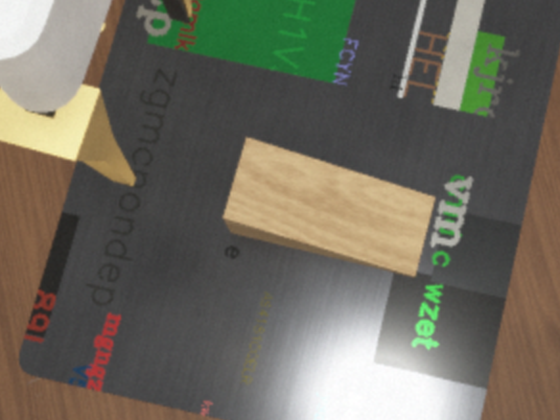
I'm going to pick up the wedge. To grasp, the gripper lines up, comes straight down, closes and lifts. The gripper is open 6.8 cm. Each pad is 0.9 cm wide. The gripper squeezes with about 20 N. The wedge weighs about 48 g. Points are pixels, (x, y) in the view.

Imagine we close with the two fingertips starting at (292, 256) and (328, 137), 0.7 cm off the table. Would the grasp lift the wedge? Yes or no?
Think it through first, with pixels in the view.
Way in: clear.
The fingers overlap it by 1.6 cm from their tips.
Width at the pads: 4.4 cm
Once gripped, the pads press on it head-on.
Weight: about 48 g
Center of mass: (306, 204), 0.0 cm horizontally from the middle of where it's gripped
The pads can hold that.
Answer: Yes
